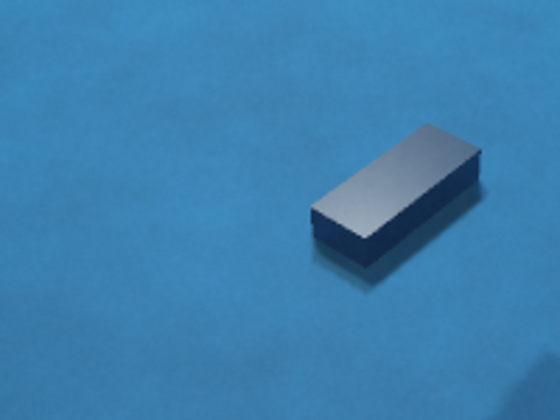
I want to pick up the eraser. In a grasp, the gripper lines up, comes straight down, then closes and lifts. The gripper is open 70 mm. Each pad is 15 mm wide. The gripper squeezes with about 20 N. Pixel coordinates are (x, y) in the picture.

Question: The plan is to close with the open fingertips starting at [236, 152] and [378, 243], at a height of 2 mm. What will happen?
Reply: A finger hits the eraser on the way in.
